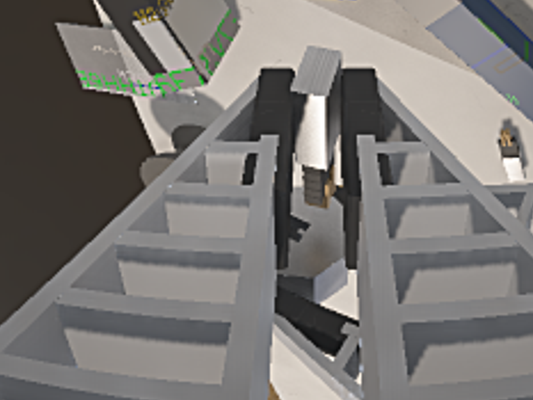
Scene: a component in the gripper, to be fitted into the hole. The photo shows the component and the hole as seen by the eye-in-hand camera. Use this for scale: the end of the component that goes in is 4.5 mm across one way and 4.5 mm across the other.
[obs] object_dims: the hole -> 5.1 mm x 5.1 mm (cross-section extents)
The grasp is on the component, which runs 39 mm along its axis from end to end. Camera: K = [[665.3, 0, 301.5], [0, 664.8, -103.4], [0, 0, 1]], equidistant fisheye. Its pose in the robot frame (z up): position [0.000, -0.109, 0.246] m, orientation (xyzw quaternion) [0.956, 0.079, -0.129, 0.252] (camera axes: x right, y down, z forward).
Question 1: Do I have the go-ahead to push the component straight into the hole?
No. Turn the component 13.1° clockwise, as seen from its rear end. Shift the component 5.6 mm to the left and 1.0 mm nearer to the camera. Then push it straight in.
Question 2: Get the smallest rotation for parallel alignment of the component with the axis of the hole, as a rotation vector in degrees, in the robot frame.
[0, 0, 0]
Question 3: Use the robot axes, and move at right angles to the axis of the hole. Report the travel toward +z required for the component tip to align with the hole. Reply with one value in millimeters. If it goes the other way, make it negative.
+2.7
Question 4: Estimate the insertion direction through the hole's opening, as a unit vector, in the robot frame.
[0.09, -0.99, -0.09]
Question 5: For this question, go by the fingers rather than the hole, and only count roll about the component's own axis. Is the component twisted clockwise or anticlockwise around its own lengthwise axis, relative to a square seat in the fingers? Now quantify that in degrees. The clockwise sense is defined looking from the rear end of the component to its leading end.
Hard to tell from this view: somewhere between 22.0° clockwise and 7.0° anticlockwise. A closer look or another angle would help.
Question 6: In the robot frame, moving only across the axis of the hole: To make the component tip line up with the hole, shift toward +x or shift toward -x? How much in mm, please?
-x, 4.9 mm
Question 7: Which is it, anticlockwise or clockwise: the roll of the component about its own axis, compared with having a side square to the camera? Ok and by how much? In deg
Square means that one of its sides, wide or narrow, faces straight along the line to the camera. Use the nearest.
Hard to tell from this view: probably between 42.0° clockwise and 12.0° clockwise. I'd look again from closer, or from another side.
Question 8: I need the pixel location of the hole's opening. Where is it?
(294, 228)
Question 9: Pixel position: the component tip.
(320, 198)
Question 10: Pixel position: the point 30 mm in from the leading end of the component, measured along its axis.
(317, 105)
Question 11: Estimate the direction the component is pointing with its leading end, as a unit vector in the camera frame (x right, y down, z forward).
[0.03, 0.83, 0.56]
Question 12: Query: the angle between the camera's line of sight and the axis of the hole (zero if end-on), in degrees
27.7°
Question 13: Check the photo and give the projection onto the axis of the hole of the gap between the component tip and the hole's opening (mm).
10.6 mm
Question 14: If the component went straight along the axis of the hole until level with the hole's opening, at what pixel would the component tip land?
(320, 222)
